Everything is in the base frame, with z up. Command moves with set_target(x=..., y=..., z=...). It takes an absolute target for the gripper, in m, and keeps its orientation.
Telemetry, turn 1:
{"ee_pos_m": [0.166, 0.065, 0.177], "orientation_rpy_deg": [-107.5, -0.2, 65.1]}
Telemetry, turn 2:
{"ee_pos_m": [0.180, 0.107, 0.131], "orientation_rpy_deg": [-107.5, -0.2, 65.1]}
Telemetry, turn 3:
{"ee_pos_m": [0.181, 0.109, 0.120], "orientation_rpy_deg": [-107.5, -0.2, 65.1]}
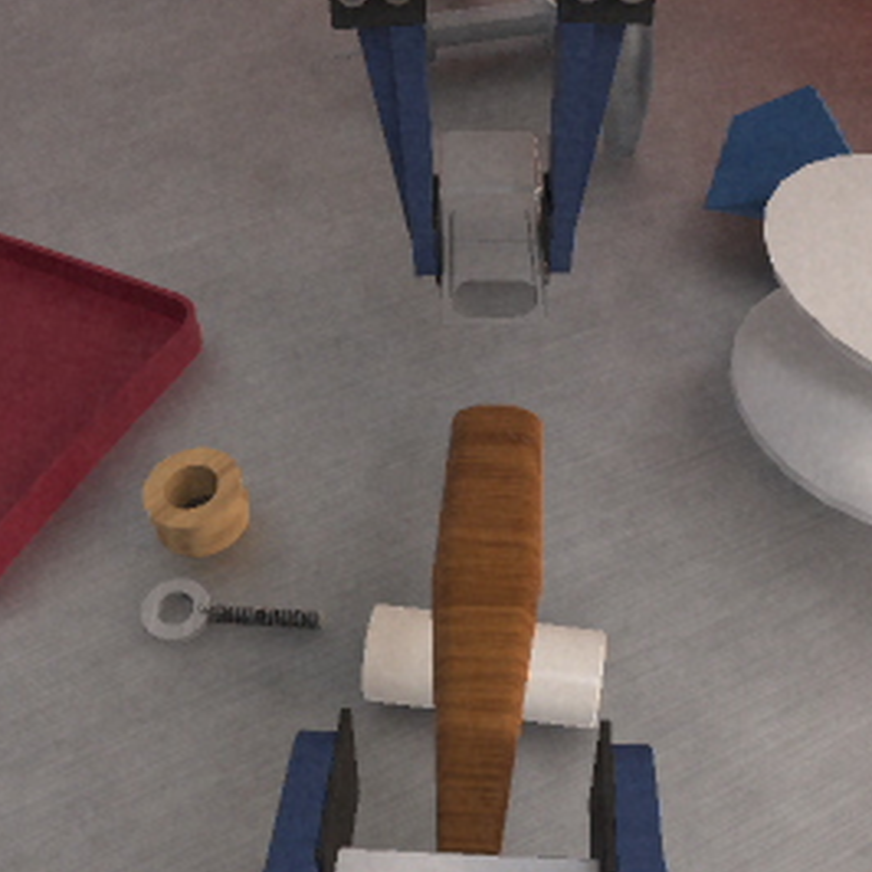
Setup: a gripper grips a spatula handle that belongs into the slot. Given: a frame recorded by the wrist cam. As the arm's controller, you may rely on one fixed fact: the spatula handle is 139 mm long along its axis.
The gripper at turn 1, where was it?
[0.166, 0.065, 0.177]

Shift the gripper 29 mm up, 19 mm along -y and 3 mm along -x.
set_target(x=0.178, y=0.090, z=0.149)
